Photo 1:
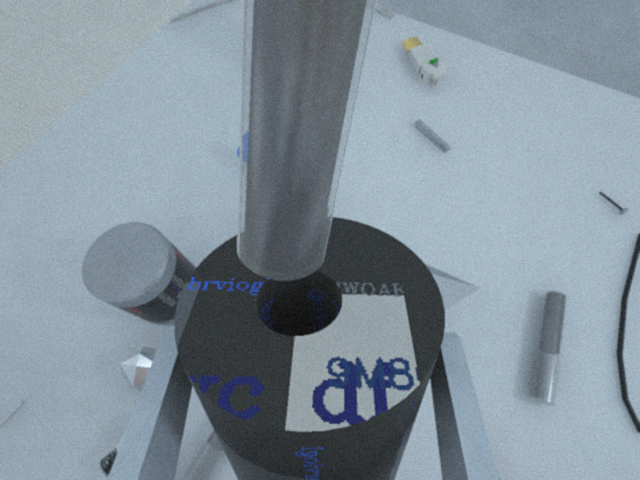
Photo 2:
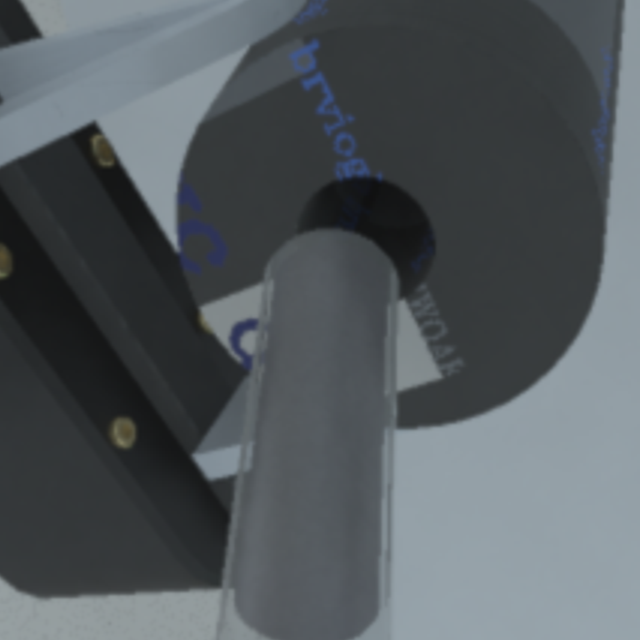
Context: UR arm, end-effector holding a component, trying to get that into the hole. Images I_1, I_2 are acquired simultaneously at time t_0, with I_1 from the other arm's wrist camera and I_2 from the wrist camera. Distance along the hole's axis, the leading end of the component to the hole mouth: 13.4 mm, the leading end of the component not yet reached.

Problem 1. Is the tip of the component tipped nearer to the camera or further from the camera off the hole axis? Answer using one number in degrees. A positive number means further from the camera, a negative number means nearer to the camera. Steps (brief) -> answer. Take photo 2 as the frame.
If it were straight, the component would be seen about 33° from end-on
It's seen about 37° from end-on
Its rear end leans 37 - 33 = 4° further from the camera, so its tip points nearer to the camera
=> -4
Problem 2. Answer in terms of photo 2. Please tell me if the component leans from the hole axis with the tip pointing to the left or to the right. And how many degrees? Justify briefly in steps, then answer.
Tip at (331, 283)
50 mm back along its center line: (305, 619)
If it were straight, that would be at (217, 574)
The difference has a component of 99.0 px to the right
At about 10.99 px/mm, that's 99.0 / 10.99 = 9.0 mm
Its rear end leans asin(9.0 / 50) = 10° that way, so its tip points to the left
=> 10° left
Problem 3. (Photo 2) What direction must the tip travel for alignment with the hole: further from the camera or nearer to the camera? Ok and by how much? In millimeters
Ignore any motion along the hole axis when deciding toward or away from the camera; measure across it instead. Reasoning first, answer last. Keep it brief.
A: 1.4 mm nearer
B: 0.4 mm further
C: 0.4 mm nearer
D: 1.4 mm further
Photo 2: tip at (331, 283), hole at (364, 244)
Photo 1: tip at (281, 254), hole at (299, 299)
Let g be the gap along the axis, d the offset away from photo 2's camera, and s the offset to the right in photo 2
s ≈ -2.2 mm
In photo 2 it looks 5.5 mm out along the axis: 0.51 g + 0.86 d + 0.01 s = 5.5
In photo 1 it looks 8.5 mm out along the axis: 0.65 g - 0.61 d + 0.45 s = 8.5
Solving: g = 13.3 mm, d = -1.4 mm
=> D
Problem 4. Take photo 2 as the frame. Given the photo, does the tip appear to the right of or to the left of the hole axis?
left
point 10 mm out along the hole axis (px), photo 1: (296, 265)
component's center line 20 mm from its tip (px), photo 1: (292, 152)
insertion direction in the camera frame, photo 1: [0.02, 0.76, 0.65]
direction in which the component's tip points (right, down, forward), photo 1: [-0.15, 0.80, 0.58]
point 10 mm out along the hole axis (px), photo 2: (349, 285)
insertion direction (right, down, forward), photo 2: [0.22, -0.72, 0.66]
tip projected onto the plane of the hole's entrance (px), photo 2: (352, 228)
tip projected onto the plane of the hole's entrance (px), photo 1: (286, 300)
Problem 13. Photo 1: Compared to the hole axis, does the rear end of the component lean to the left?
no
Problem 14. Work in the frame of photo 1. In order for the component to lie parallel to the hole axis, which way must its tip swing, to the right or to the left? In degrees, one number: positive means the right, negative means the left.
+10
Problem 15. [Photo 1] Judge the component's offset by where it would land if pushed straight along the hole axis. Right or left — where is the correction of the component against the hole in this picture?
Right
